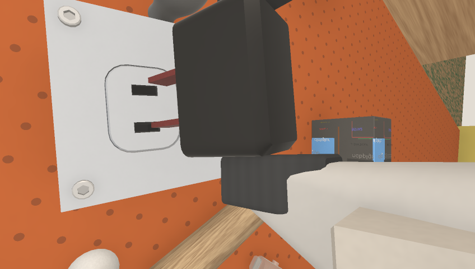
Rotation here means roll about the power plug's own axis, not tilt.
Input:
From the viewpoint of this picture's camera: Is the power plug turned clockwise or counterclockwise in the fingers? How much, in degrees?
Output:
4.9° counterclockwise
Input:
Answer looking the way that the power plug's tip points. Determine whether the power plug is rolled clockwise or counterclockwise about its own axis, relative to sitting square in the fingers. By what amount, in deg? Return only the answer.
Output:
4.9° counterclockwise
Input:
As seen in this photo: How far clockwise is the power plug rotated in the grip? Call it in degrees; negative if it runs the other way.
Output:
-4.9
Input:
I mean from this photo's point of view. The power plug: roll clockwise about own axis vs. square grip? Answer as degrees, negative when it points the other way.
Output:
-4.9
